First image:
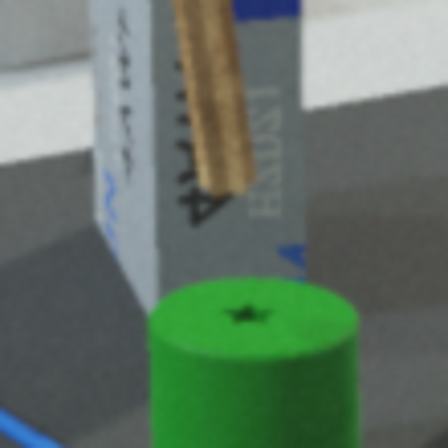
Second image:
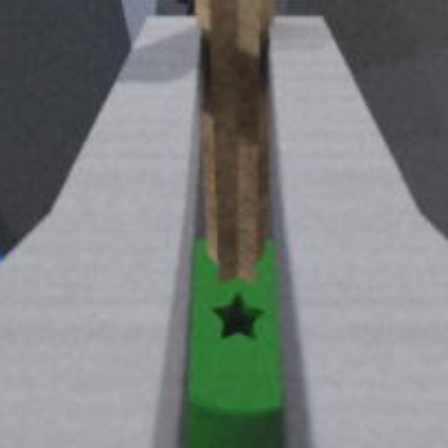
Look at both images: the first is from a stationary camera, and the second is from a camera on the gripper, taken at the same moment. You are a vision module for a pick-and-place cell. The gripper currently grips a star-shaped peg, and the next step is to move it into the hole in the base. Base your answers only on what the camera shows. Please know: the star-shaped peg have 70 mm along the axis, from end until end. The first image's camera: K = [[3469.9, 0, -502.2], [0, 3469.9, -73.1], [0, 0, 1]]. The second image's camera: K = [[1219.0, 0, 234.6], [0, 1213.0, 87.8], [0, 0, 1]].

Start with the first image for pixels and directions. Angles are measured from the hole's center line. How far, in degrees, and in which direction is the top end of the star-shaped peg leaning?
7° to the left

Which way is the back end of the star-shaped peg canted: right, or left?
It's canted left.

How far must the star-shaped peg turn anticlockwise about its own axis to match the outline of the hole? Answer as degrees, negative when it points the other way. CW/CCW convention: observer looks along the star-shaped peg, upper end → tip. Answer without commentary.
0

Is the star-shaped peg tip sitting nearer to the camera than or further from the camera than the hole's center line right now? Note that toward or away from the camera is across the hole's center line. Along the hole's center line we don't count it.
Nearer

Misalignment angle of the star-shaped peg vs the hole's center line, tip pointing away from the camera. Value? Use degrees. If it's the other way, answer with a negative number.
-1

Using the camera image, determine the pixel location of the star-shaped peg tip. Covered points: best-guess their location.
x=229, y=186

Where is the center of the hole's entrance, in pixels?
x=249, y=314

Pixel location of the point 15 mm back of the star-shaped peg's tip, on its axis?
x=215, y=91

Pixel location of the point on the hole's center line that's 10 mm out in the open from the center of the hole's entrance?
x=248, y=252

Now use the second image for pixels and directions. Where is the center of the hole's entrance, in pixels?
x=238, y=317

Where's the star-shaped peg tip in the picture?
x=236, y=262

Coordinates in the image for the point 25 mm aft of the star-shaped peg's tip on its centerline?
x=236, y=168

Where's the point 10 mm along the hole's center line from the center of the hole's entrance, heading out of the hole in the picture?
x=246, y=289

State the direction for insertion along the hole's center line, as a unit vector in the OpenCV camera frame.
[-0.11, 0.58, 0.81]

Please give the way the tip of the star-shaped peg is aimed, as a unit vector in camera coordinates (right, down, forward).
[0.01, 0.59, 0.81]

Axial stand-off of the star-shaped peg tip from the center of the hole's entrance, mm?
21 mm

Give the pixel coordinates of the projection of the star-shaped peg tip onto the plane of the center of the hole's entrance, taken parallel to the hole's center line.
x=221, y=323

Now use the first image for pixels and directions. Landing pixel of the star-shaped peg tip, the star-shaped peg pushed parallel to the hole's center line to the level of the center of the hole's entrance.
x=231, y=317
